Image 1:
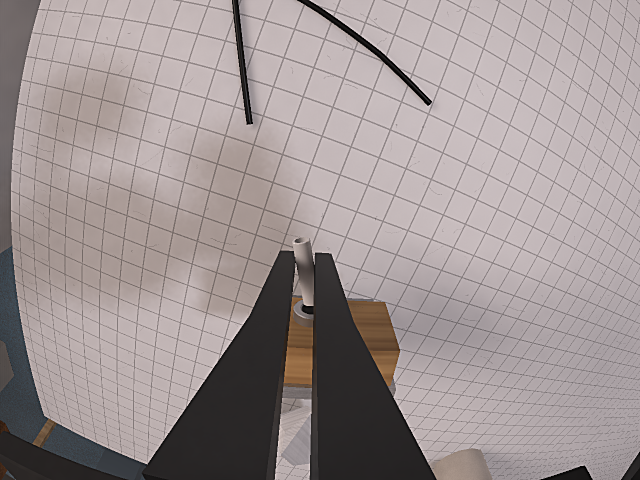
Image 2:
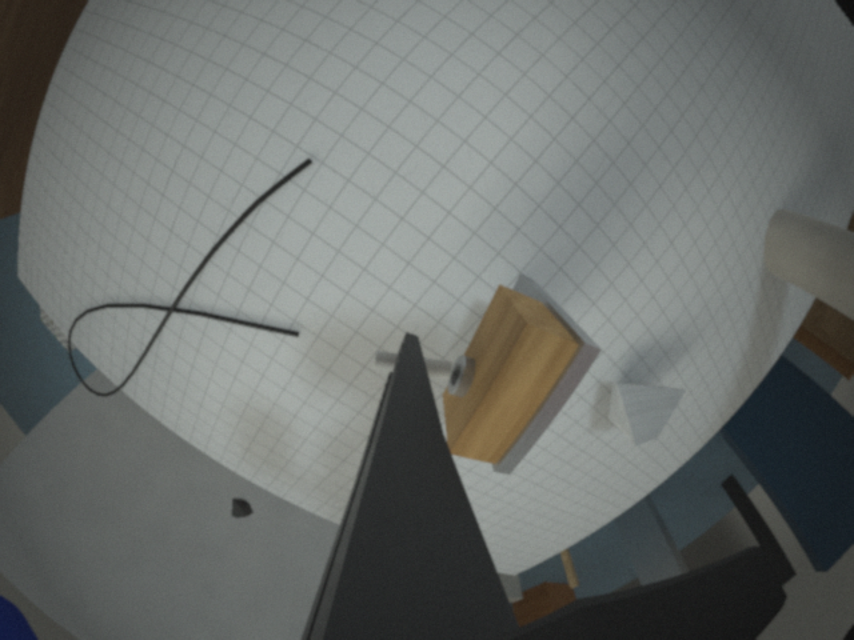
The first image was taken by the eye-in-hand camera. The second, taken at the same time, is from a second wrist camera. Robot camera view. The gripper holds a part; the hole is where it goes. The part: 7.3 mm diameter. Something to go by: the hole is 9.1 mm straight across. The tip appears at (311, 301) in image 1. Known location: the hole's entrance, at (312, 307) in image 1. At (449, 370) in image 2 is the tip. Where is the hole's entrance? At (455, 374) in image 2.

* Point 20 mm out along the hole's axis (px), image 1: (315, 267)
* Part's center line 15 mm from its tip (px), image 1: (306, 271)
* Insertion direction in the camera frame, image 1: [-0.06, 0.93, 0.36]
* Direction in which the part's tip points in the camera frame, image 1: [0.15, 0.93, 0.33]
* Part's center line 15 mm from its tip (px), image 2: (411, 365)
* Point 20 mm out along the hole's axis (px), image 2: (406, 358)
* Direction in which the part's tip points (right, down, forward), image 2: [0.99, 0.15, 0.04]
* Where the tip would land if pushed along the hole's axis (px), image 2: (454, 372)
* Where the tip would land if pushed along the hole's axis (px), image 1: (311, 306)

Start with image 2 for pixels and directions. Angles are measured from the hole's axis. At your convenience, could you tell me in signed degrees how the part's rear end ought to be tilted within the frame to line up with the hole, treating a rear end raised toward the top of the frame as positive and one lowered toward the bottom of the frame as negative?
+10°

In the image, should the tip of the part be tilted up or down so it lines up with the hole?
down

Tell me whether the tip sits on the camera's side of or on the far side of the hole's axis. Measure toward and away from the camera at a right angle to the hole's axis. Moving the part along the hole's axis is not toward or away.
Far side

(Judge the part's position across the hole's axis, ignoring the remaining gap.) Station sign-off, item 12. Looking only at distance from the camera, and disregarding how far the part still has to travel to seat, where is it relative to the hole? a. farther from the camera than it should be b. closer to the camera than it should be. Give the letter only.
a

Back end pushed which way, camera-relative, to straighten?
Toward the camera.

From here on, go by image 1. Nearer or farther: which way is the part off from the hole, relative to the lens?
Farther

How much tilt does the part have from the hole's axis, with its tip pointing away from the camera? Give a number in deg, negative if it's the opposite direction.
-1
